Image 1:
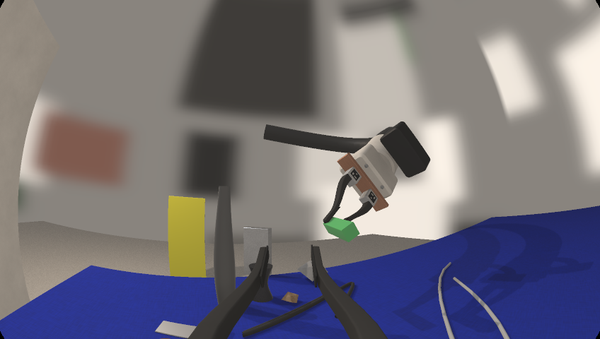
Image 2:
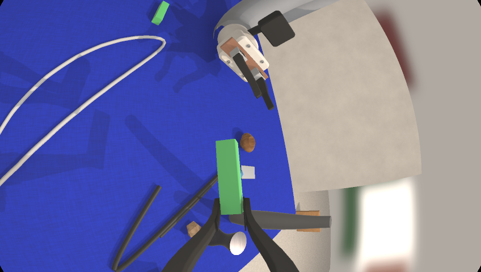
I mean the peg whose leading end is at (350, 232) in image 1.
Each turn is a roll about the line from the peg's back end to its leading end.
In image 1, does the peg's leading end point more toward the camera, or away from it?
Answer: toward
